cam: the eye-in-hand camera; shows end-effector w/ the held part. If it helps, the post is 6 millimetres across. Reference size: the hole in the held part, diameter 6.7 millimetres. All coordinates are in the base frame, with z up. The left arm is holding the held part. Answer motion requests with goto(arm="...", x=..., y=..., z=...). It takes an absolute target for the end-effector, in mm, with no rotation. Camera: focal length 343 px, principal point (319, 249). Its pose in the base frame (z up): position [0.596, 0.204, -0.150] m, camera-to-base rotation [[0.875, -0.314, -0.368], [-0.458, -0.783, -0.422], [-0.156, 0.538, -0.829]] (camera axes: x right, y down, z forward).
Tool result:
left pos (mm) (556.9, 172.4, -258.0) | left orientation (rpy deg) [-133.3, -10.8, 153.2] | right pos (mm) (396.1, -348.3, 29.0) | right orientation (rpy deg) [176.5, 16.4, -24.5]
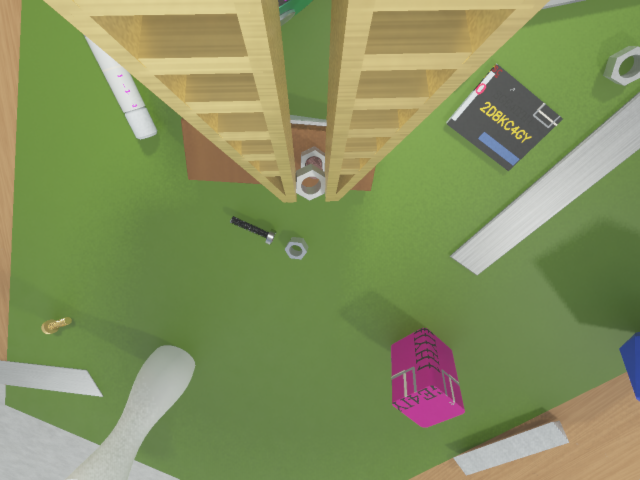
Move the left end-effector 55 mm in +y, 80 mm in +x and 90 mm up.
goto(arm="left", x=636.9, y=227.4, z=-168.0)

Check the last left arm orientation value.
[-133.3, -10.8, 153.2]

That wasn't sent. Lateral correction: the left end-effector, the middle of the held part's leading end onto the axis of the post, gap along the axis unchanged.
goto(arm="left", x=558.5, y=170.7, z=-258.5)
